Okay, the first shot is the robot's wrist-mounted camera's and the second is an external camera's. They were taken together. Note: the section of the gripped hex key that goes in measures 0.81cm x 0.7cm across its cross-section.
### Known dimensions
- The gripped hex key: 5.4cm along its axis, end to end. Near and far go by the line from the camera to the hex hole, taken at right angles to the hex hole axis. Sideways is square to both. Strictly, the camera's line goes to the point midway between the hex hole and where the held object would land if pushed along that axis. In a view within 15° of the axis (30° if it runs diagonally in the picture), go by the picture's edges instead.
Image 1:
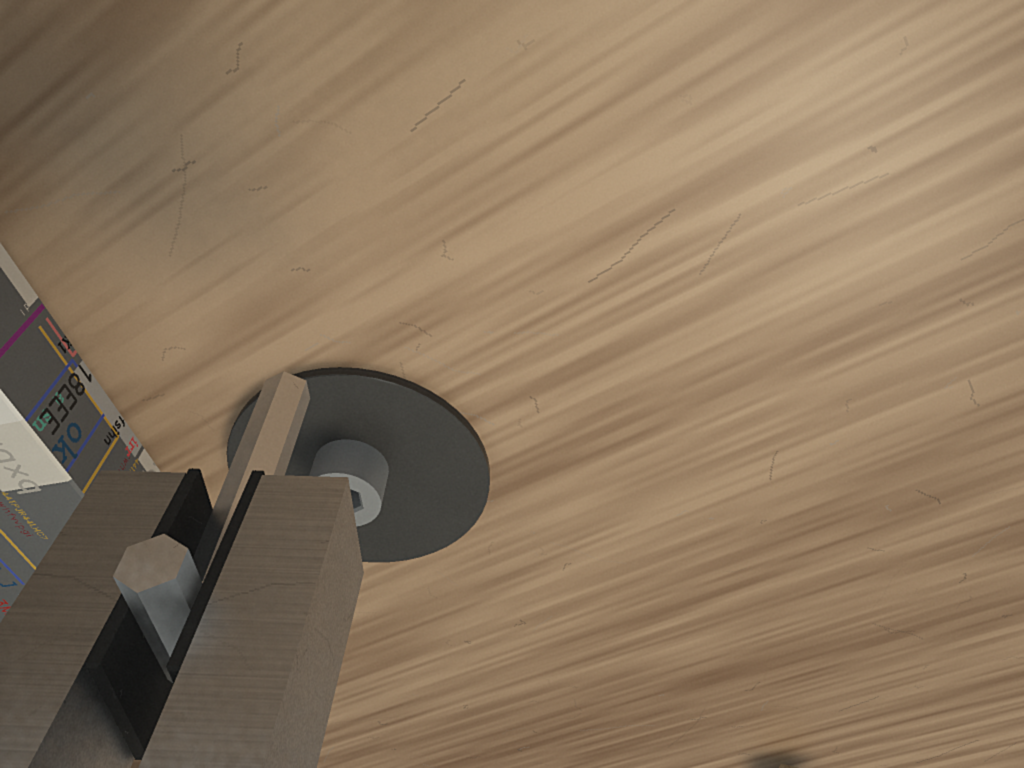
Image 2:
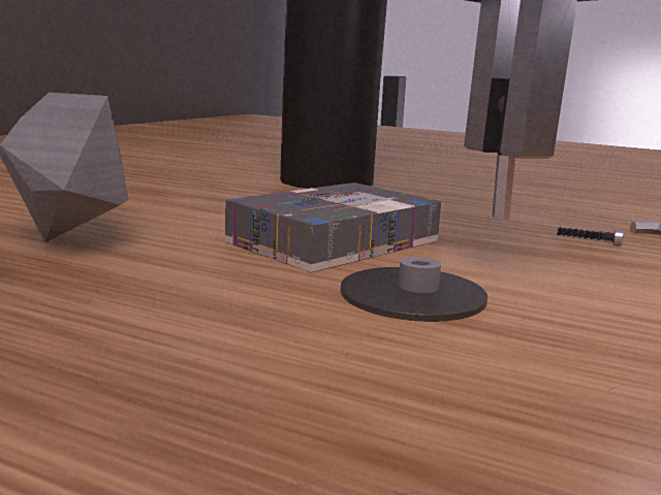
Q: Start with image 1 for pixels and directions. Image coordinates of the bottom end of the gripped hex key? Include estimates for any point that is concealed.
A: (288, 387)
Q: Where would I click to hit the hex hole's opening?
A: (342, 500)
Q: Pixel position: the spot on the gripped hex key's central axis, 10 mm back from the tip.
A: (274, 427)
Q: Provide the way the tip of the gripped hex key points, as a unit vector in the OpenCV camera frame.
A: [0.03, -0.65, 0.76]
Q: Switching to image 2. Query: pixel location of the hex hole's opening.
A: (420, 262)
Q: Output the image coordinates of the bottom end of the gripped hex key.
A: (500, 218)
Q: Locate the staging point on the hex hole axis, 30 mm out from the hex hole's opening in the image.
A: (426, 192)
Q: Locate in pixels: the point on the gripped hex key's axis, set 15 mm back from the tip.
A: (503, 185)
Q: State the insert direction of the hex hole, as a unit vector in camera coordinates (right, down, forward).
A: [-0.05, 0.96, 0.26]
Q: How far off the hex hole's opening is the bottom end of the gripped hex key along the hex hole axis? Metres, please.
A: 0.0154 m
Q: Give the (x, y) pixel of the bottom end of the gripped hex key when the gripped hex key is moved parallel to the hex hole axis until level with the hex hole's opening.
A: (496, 251)
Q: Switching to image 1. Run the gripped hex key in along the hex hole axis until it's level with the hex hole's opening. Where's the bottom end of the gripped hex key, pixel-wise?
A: (309, 336)
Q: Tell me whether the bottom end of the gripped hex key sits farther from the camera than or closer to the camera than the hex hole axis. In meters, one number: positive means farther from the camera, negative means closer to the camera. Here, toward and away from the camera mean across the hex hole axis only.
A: -0.0414
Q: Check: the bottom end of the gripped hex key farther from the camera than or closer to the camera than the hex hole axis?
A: closer
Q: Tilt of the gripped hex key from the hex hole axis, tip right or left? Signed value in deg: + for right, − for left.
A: -1
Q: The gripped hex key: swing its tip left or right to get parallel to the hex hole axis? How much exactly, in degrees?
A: 1° right
